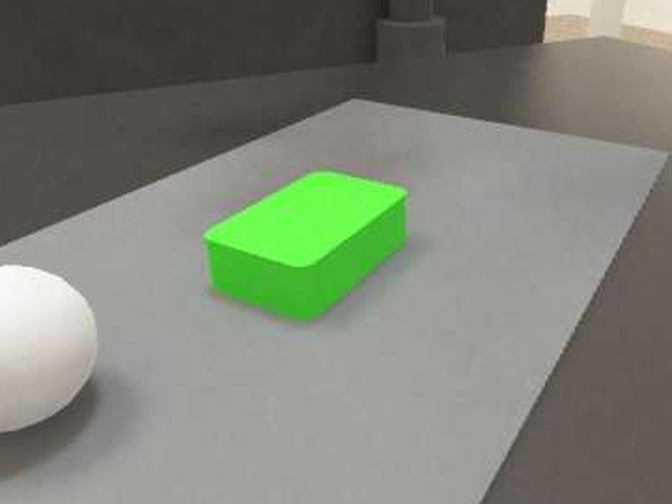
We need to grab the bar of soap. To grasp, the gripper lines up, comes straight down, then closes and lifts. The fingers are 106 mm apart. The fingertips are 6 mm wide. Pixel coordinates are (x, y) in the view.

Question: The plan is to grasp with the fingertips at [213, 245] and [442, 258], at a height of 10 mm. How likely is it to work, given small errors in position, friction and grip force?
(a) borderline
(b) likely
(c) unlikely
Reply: b
